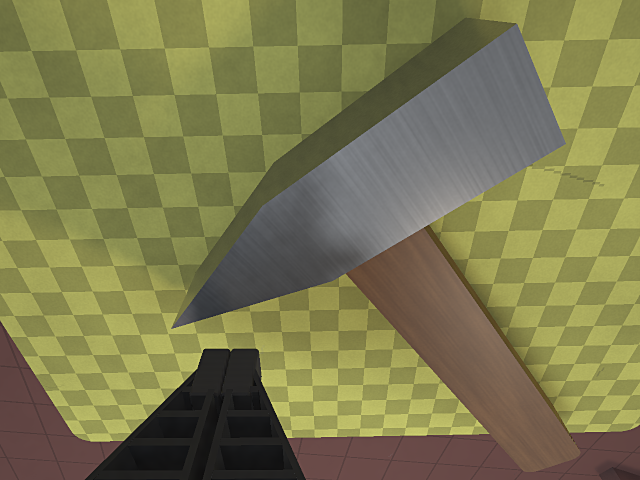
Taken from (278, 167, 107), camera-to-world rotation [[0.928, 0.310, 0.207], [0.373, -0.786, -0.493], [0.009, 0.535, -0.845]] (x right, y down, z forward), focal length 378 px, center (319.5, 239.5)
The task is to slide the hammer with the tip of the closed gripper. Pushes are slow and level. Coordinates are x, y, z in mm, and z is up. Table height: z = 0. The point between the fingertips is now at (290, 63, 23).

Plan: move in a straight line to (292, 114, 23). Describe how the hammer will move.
It slides, and turns clockwise by about 20° (seen from above).

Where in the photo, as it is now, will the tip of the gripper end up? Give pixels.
(291, 244)

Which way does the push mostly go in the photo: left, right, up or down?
up

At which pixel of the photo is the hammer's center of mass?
(367, 202)

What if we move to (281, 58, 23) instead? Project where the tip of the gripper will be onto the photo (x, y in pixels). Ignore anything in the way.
(201, 365)

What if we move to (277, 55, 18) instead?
(193, 355)

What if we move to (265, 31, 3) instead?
(161, 356)
